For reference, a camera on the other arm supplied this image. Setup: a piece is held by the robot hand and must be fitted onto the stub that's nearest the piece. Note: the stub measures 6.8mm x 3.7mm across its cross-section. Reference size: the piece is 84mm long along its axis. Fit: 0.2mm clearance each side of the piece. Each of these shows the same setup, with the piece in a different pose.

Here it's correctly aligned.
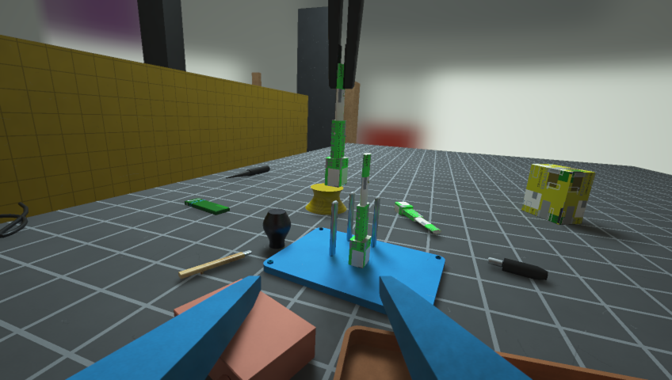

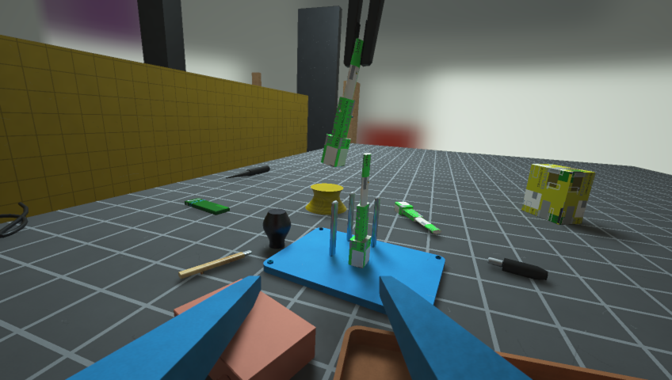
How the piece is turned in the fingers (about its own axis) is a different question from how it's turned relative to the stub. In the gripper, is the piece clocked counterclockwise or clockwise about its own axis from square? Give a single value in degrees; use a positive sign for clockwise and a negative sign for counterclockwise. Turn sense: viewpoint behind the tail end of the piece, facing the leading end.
0
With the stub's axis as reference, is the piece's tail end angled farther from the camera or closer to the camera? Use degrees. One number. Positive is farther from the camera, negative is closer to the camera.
-2
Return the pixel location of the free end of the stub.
(335, 201)
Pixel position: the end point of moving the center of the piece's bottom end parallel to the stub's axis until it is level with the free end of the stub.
(330, 202)
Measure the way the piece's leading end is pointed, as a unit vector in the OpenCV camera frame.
[-0.22, 0.94, 0.27]

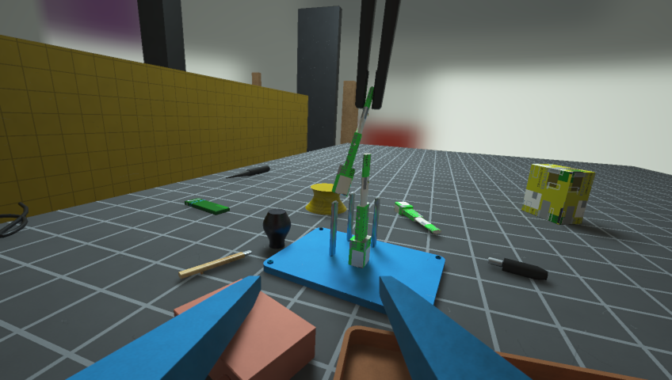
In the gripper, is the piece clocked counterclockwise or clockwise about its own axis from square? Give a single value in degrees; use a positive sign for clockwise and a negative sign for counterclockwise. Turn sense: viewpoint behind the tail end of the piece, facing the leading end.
-15
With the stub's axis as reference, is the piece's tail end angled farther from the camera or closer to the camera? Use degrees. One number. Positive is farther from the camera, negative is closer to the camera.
17
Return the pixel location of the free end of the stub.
(335, 201)
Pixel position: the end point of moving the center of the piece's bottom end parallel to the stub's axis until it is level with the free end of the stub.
(339, 202)
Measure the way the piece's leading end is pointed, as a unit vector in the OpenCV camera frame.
[-0.30, 0.95, -0.04]

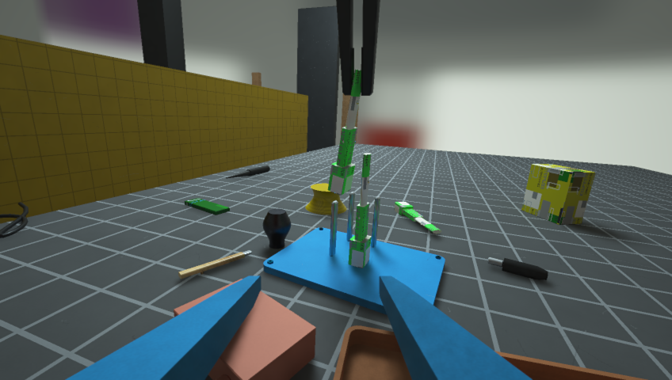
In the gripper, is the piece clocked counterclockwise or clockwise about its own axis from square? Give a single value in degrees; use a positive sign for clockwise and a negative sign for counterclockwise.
5
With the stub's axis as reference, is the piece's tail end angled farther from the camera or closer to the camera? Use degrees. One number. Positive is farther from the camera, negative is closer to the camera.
-9
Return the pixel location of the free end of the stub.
(335, 201)
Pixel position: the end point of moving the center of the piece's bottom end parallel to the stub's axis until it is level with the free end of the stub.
(338, 202)
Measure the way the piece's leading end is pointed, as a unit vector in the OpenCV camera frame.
[-0.15, 0.90, 0.40]

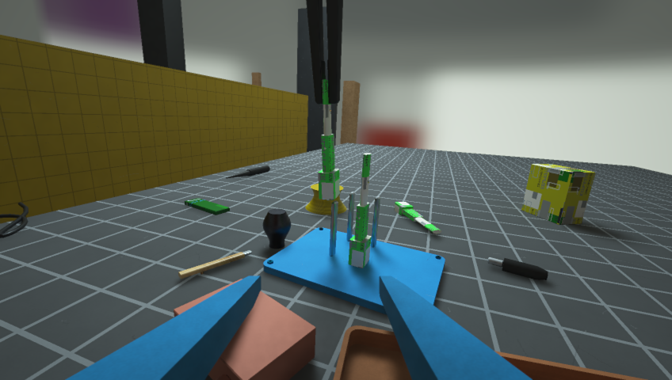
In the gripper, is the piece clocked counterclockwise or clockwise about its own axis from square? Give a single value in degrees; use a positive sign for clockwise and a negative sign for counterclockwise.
-14
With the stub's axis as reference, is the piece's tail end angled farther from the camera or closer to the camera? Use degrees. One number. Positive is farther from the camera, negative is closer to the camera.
-2
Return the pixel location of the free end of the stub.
(335, 201)
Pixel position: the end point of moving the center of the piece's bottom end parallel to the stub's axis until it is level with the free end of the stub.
(329, 200)
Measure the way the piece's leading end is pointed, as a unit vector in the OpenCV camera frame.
[0.02, 0.96, 0.29]

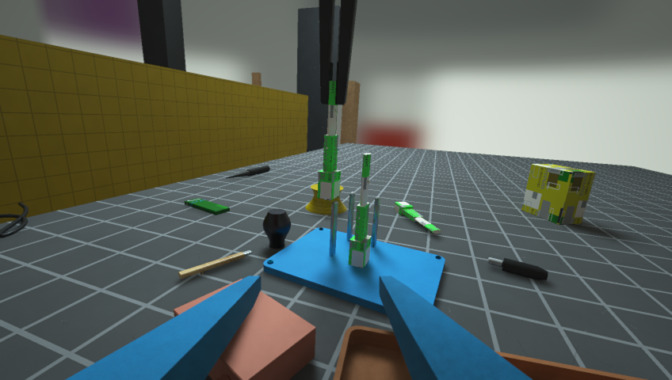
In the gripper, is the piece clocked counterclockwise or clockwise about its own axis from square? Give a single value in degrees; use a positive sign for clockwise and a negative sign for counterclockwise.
6
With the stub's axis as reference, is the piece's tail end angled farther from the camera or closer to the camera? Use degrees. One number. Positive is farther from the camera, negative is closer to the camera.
0
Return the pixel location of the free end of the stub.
(335, 201)
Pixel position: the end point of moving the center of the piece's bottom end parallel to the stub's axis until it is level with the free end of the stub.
(328, 200)
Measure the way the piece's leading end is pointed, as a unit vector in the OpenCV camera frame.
[-0.05, 0.97, 0.25]

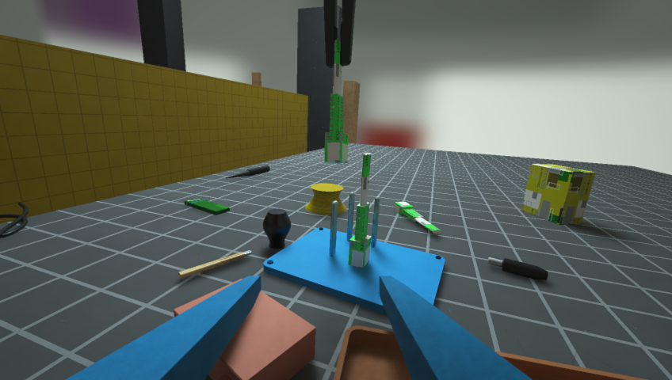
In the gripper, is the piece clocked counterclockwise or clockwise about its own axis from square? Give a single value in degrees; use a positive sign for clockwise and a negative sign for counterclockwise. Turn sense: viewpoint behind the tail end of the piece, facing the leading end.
0
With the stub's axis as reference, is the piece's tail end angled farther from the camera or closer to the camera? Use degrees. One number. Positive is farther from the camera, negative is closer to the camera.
13
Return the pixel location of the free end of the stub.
(335, 201)
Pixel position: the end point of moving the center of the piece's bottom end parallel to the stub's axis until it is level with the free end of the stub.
(334, 204)
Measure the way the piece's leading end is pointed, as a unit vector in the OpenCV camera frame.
[-0.02, 1.00, 0.03]

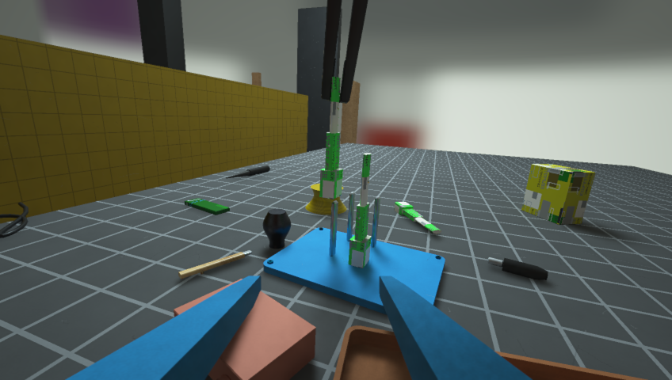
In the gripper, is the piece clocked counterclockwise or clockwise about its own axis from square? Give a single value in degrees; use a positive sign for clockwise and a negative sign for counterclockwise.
30
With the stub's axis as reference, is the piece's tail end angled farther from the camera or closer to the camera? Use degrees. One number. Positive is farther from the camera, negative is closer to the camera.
0
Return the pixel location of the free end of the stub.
(335, 201)
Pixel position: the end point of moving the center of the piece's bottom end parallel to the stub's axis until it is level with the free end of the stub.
(330, 201)
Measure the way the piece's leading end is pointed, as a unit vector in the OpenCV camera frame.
[-0.05, 0.97, 0.25]
